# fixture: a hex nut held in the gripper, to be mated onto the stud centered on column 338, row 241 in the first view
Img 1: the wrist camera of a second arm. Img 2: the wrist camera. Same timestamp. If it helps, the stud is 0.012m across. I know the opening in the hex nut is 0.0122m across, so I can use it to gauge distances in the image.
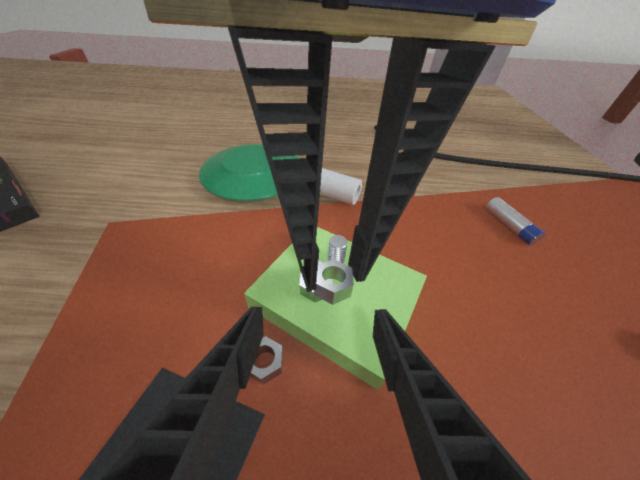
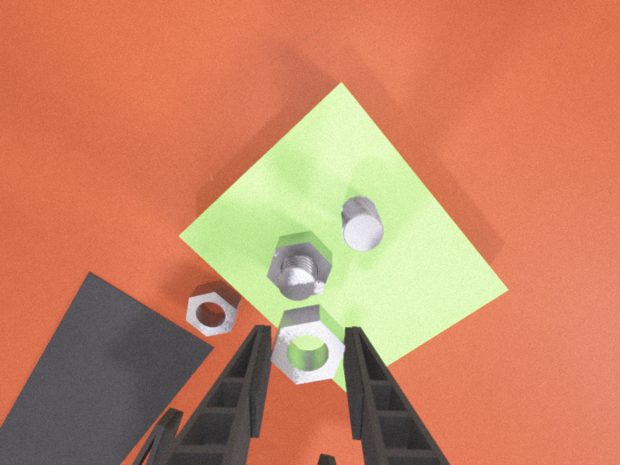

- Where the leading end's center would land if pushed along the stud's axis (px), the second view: (308, 329)
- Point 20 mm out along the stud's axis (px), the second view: (370, 265)
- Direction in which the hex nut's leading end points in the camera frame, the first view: [-0.06, 0.76, 0.65]
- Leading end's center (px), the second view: (308, 333)

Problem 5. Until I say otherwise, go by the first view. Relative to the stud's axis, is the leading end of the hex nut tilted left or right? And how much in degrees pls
0.6 deg left

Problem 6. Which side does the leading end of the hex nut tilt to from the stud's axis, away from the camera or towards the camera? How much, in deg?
5.3 deg towards

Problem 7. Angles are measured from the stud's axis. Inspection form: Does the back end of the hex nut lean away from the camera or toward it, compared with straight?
The back end leans 5.3° away from the camera.
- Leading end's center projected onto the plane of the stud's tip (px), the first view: (331, 289)
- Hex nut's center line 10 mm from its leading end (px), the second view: (307, 353)
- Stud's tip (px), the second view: (363, 233)
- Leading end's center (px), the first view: (332, 287)
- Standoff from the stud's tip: 2.0 mm

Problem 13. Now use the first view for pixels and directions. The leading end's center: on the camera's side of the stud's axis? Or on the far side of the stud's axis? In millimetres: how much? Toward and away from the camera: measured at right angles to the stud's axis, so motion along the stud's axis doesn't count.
36.7 mm to the camera's side

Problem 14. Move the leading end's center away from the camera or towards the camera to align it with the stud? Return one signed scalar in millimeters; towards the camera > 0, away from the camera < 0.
-36.7
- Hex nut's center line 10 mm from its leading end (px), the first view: (333, 275)
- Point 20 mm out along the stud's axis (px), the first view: (341, 217)

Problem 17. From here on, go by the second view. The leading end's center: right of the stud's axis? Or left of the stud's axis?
Left
